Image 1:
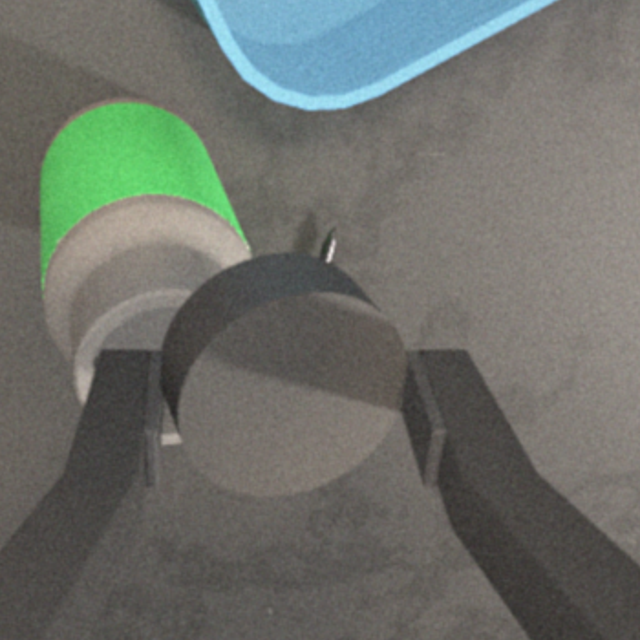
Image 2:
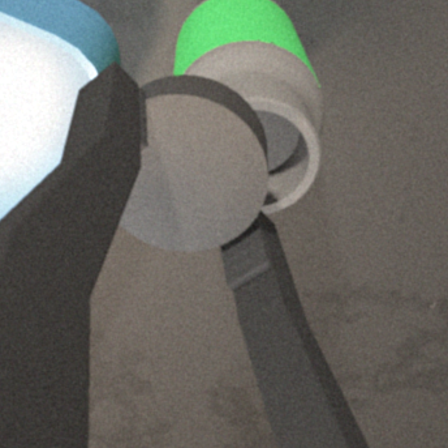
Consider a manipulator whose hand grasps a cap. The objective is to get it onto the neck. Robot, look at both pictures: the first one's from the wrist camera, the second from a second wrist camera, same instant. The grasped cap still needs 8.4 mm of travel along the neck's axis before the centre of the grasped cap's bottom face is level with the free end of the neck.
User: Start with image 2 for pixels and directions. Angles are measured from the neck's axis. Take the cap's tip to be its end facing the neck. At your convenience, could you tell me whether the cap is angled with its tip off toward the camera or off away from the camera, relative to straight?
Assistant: Away
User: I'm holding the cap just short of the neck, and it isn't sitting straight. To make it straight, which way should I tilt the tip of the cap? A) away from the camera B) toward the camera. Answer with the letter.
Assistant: B
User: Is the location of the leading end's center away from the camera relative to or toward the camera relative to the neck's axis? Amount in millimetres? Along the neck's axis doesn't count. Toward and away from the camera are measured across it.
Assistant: Toward, 7.7 mm
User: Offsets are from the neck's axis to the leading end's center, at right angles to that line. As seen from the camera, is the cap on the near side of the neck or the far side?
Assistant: near
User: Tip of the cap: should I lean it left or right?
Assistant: Left.
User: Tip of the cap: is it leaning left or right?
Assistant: Right.
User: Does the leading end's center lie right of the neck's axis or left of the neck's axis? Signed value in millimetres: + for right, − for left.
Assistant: -14.6
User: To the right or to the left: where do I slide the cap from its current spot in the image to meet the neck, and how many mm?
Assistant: To the right, 14.6 mm
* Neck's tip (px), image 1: (168, 373)
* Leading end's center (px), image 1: (268, 354)
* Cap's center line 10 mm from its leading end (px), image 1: (289, 389)
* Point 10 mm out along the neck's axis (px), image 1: (176, 409)
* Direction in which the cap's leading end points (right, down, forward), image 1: [-0.25, -0.49, 0.84]
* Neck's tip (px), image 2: (252, 160)
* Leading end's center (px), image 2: (186, 150)
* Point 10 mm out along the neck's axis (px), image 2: (256, 182)
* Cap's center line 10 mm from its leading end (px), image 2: (181, 170)
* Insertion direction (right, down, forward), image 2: [0.10, -0.43, 0.90]
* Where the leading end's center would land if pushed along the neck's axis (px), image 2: (186, 134)
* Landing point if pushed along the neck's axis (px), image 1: (257, 326)
